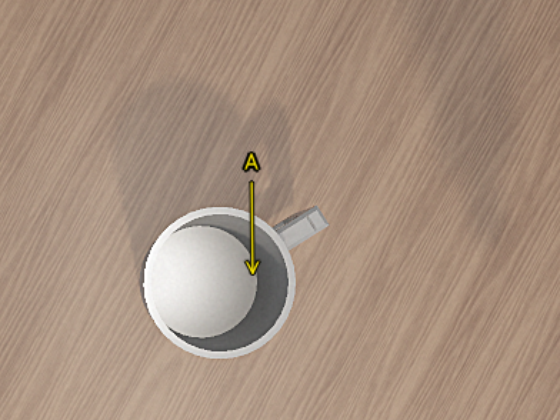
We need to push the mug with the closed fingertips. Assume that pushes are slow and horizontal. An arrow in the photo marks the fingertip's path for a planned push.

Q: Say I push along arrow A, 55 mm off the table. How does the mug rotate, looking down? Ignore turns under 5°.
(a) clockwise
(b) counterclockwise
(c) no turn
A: a
